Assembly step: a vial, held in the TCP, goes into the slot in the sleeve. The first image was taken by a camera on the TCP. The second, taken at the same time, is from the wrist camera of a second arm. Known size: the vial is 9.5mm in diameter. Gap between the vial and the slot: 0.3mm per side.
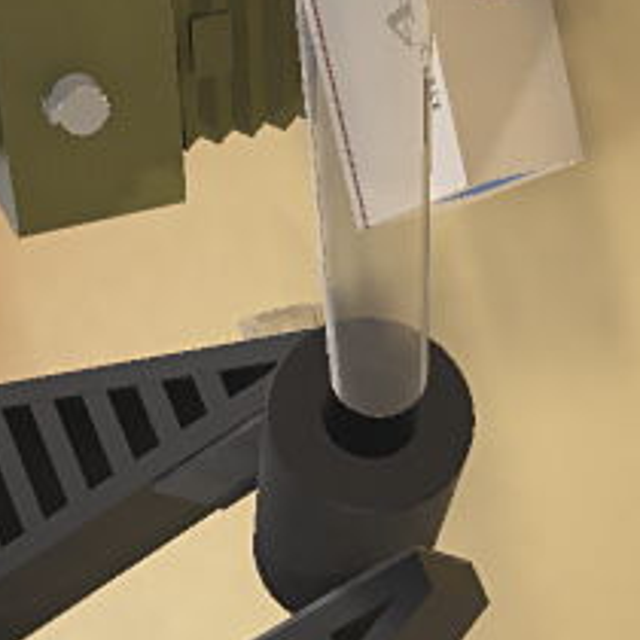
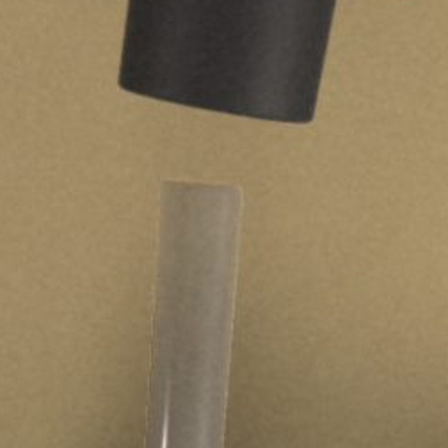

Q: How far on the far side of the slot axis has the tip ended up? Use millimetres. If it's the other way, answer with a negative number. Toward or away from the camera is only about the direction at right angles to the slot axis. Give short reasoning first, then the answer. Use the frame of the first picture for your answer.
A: The first picture: tip at x=379, y=377, slot at x=370, y=413
The second picture: tip at x=202, y=181, slot at x=215, y=104
Let g be the gap along the axis, d the offset away from the first picture's camera, and s the offset to the right in the first picture
s ≈ 0.1 mm
In the first picture it looks 3.5 mm out along the axis: 0.42 g + 0.91 d = 3.5
In the second picture it looks 8.5 mm out along the axis: 1.0 g - 0.04 d - 0.05 s = 8.5
Solving: g = 8.5 mm, d = -0.1 mm
Final answer: -0.1

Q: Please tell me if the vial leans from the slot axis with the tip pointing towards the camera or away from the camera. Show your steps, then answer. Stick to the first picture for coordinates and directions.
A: Tip at x=379, y=377
50 mm back along its center line: x=365, y=37
If it were straight, that would be at x=446, y=72
The difference has a component of 18.8 px away from the camera
At about 12.25 px/mm, that's 18.8 / 12.25 = 1.5 mm
Its tail end leans asin(1.5 / 50) = 2° that way, so its tip points towards the camera
Final answer: towards

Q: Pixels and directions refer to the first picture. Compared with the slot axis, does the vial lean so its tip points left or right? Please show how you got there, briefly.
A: Tip at x=379, y=377
50 mm back along its center line: x=365, y=37
If it were straight, that would be at x=446, y=72
The difference has a component of 86.7 px left
At about 14.03 px/mm, that's 86.7 / 14.03 = 6.2 mm
Its tail end leans asin(6.2 / 50) = 7° that way, so its tip points right
Final answer: right
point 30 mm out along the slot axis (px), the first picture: x=401, y=269
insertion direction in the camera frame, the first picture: [-0.10, 0.23, 0.97]
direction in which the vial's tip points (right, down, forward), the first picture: [0.01, 0.28, 0.96]
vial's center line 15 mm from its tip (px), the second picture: x=193, y=312
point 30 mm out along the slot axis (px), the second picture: x=174, y=359
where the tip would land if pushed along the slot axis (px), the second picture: x=214, y=104
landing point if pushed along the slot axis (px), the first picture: x=371, y=413
